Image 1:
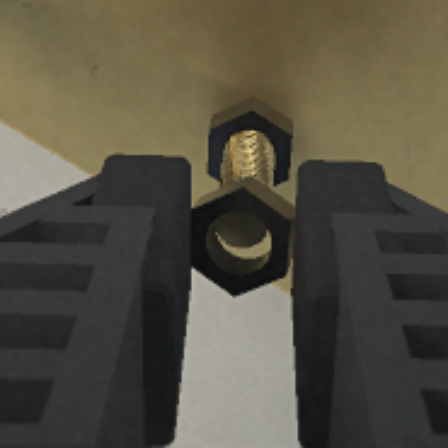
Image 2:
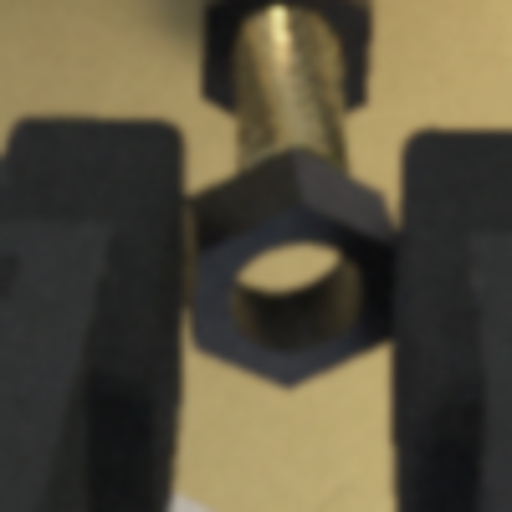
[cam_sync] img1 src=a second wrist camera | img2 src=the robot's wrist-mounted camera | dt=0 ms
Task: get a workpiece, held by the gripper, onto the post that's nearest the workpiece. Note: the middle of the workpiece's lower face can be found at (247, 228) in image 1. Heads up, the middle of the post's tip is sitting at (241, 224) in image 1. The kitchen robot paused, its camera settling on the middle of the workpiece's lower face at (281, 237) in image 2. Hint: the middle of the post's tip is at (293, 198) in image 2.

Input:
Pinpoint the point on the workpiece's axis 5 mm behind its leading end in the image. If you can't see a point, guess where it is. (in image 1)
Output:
(238, 242)

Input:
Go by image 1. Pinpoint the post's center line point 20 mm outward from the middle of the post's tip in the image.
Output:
(230, 326)

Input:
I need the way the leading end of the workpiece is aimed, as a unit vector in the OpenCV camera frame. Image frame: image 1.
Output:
[0.14, -0.32, 0.94]

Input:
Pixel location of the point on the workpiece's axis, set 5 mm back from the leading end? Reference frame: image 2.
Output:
(296, 299)

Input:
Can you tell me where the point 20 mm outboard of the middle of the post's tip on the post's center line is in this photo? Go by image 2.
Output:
(304, 404)

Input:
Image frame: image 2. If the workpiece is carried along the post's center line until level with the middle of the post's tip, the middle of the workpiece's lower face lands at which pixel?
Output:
(280, 214)

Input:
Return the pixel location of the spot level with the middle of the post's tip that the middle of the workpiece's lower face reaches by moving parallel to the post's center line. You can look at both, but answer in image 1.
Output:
(248, 217)

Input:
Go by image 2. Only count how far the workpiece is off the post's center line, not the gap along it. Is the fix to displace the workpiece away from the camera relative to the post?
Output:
No

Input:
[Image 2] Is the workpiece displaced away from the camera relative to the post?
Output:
Yes

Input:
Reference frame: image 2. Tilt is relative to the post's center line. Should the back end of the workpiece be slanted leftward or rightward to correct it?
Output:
It should be slanted leftward.

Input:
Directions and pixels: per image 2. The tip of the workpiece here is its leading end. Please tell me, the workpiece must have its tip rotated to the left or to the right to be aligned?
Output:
To the right.

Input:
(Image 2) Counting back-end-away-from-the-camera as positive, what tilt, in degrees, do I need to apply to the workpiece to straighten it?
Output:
-10 degrees

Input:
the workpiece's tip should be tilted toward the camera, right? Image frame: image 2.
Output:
no

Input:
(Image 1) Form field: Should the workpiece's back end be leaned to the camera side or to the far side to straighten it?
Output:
The back end should be leaned 9° to the far side.

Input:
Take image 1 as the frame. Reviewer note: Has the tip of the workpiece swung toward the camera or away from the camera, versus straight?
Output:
The tip has swung 9° away from the camera.
